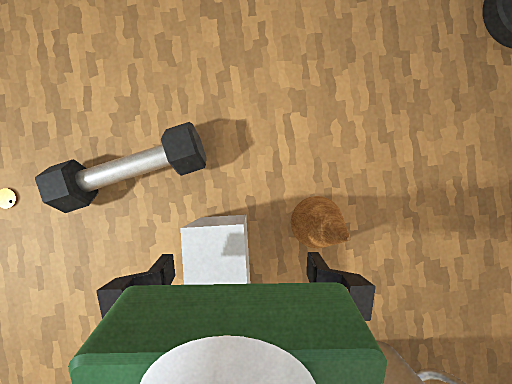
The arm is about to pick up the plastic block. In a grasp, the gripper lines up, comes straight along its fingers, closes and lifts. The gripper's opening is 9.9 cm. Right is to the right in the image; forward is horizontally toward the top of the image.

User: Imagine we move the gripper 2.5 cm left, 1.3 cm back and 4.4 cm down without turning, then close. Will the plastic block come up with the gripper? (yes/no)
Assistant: yes
